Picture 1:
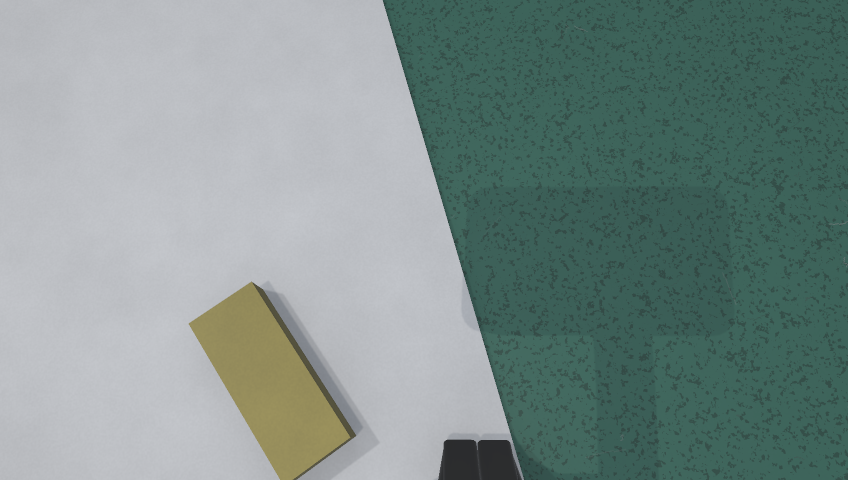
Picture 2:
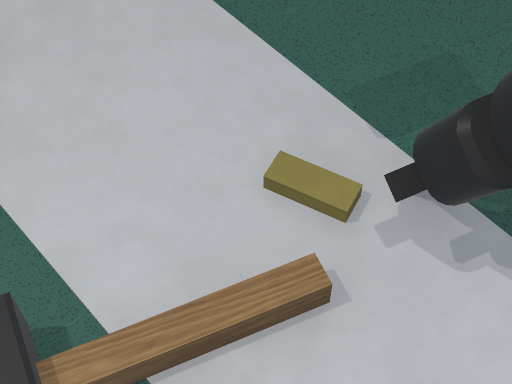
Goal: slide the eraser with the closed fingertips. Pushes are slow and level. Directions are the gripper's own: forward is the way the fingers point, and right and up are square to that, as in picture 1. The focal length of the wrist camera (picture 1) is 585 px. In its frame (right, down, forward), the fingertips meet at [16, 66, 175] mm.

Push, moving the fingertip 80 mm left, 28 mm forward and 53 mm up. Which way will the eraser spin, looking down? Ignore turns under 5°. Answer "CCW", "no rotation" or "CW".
CCW
